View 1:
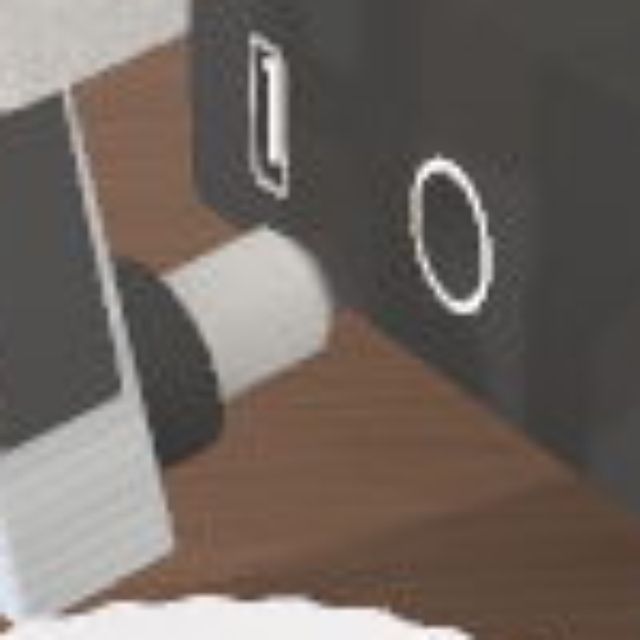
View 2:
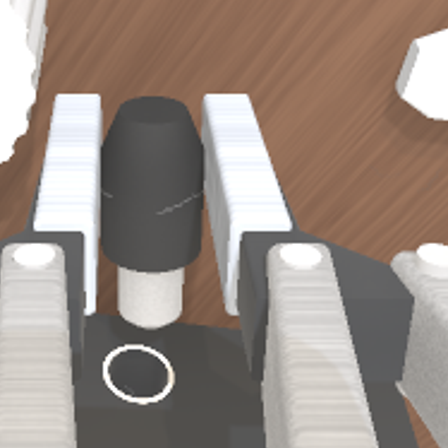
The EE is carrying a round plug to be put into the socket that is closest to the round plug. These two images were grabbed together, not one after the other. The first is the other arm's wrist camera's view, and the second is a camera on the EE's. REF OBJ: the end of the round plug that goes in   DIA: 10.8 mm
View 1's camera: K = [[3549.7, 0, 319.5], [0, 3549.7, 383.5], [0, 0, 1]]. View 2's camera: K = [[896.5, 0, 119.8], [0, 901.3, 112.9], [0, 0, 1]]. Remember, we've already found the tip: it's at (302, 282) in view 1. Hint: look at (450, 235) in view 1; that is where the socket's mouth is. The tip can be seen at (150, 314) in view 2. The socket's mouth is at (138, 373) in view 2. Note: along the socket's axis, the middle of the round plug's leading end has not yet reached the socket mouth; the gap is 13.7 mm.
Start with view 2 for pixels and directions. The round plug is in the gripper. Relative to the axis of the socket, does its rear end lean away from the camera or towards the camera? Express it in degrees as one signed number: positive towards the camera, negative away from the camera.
-8
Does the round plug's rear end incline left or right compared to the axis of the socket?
left
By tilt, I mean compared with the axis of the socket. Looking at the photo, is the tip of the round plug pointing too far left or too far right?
It's pointing too far right.
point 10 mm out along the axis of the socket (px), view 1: (342, 260)
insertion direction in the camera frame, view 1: [0.89, -0.21, 0.41]
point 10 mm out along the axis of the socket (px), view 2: (147, 334)
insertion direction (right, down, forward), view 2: [-0.14, 0.82, 0.55]
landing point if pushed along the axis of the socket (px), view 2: (137, 368)
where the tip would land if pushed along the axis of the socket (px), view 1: (451, 248)
